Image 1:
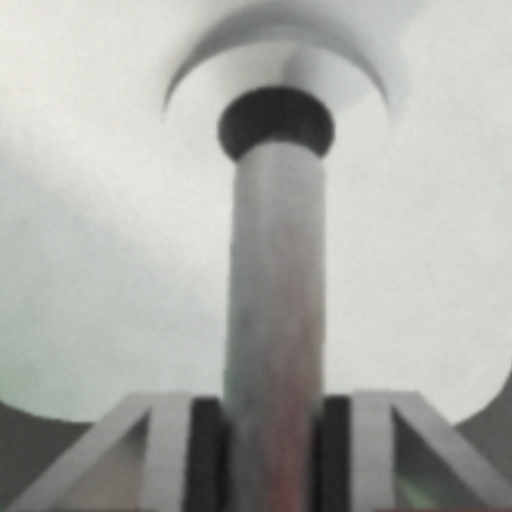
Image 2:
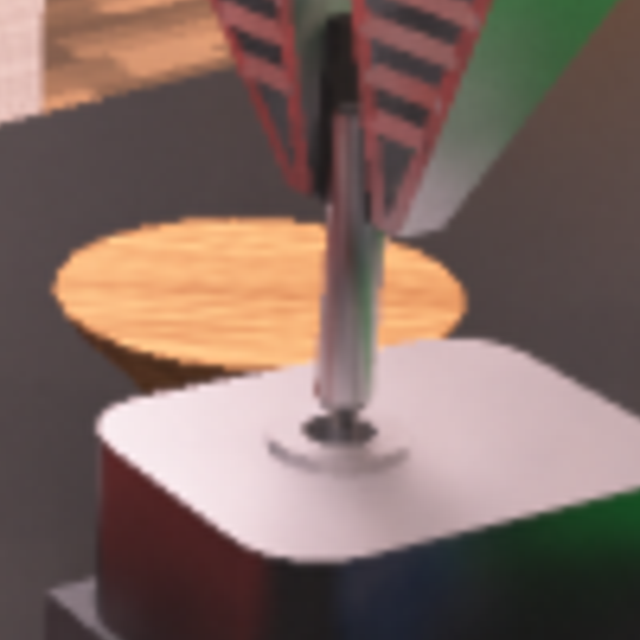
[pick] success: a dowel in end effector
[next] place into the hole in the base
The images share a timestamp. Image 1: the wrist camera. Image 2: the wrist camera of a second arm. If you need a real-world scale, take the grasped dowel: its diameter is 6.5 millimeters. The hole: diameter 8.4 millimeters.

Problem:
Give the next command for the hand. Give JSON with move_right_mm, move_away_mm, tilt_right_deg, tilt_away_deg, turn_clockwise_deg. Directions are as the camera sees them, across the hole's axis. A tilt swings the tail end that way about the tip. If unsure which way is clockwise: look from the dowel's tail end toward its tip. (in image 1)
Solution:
{"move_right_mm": -0.4, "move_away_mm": -0.6, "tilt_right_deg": 1, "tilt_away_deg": -1, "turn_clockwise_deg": 0}
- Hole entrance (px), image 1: (276, 131)
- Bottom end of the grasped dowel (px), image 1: (281, 139)
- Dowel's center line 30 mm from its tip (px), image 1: (271, 469)
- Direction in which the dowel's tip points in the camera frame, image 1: [0.04, -0.79, 0.61]
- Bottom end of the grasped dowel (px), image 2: (341, 426)
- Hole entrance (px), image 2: (339, 430)
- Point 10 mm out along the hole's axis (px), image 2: (343, 345)
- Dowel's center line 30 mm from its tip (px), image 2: (361, 168)
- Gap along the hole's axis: 0 mm
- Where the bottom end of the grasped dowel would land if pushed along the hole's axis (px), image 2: (341, 428)
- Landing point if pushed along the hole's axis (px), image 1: (281, 138)

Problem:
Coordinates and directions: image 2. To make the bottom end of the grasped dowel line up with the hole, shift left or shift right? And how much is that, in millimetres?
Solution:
0 mm

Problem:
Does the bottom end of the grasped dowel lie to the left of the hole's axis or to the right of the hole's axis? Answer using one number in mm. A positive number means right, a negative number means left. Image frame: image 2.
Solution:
0
